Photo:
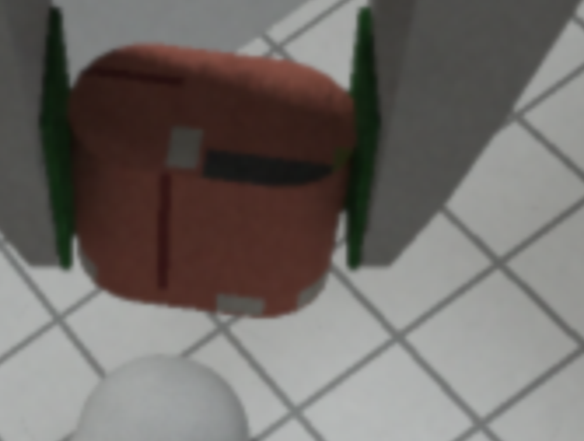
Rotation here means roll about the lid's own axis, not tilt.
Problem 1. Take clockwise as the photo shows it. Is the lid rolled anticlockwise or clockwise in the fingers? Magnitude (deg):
7.0° clockwise

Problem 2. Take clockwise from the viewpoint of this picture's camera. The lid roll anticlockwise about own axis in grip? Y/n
No

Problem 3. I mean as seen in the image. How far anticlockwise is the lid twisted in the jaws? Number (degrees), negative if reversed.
-7.0

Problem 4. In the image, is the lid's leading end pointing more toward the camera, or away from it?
Away
